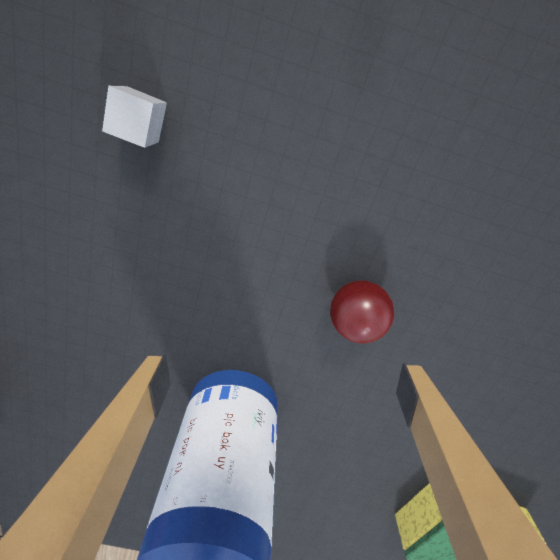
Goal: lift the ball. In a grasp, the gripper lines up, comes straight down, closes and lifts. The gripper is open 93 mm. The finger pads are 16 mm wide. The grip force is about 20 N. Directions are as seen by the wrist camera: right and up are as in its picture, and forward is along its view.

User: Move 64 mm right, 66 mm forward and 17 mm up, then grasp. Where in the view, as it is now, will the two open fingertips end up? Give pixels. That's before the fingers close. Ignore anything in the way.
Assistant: (312, 312) and (472, 317)

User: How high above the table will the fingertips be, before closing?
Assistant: 21 mm

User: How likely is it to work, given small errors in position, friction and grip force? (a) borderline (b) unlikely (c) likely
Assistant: c
